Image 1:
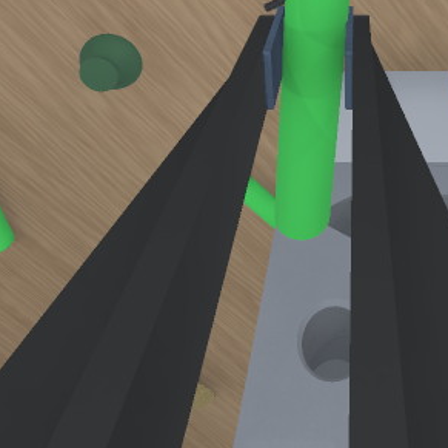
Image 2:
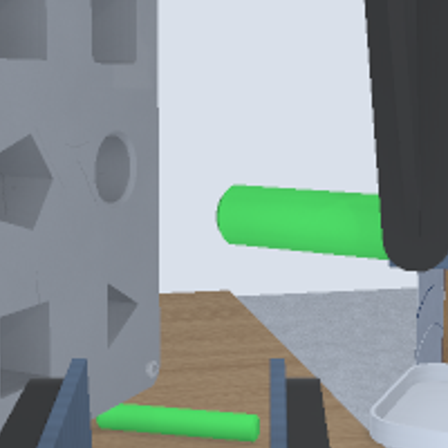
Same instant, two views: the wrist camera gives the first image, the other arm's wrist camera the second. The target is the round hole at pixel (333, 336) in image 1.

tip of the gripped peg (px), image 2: [227, 213]
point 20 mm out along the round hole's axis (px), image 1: [332, 282]

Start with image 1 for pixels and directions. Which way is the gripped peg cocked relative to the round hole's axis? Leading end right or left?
left
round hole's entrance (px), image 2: [116, 169]
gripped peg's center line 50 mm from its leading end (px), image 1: [312, 65]
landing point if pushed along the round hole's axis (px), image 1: [304, 294]
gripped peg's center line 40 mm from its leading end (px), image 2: [368, 225]
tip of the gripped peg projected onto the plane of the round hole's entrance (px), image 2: [135, 207]
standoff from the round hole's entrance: 28 mm

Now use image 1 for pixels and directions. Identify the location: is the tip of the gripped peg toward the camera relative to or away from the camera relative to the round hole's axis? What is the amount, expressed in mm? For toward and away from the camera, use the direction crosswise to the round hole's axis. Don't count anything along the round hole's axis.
away, 12 mm

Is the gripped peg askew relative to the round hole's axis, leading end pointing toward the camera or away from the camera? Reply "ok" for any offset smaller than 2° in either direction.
ok
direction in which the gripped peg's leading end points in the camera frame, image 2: [-0.87, -0.06, 0.48]
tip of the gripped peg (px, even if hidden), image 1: [301, 220]
